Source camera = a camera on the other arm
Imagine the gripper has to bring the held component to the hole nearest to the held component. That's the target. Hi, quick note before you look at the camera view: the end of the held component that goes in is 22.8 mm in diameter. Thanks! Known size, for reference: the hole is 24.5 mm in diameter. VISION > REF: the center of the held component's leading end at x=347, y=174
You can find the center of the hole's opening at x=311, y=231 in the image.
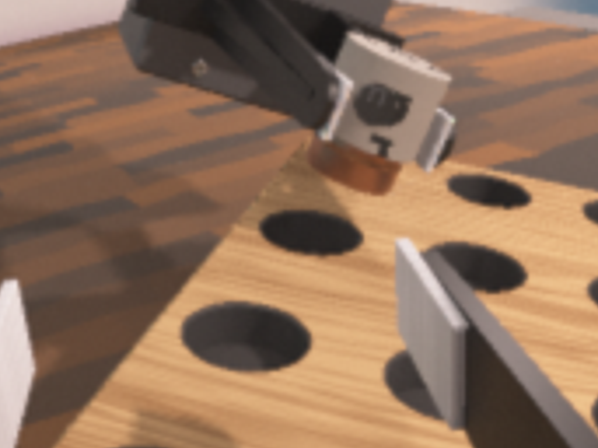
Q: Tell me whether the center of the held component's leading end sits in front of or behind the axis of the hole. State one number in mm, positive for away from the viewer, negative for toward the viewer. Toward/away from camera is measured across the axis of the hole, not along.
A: 2.8

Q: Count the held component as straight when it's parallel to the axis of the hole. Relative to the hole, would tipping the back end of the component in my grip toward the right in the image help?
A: No

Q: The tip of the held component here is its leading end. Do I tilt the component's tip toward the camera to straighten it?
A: No.

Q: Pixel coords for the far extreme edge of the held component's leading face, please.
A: x=346, y=162

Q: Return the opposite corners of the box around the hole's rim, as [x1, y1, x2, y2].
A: [261, 210, 360, 254]

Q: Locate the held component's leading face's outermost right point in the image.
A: x=387, y=191

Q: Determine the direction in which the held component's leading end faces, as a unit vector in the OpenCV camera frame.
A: [-0.37, 0.87, 0.33]

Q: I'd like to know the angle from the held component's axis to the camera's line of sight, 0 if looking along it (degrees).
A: 75°

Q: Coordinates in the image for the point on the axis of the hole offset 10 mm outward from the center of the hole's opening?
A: x=315, y=194

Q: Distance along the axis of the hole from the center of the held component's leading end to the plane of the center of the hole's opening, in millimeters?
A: 15.0 mm

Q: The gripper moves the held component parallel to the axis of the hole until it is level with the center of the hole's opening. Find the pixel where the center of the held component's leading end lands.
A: x=339, y=230

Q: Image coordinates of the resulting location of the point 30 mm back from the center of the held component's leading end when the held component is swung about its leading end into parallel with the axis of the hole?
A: x=363, y=55
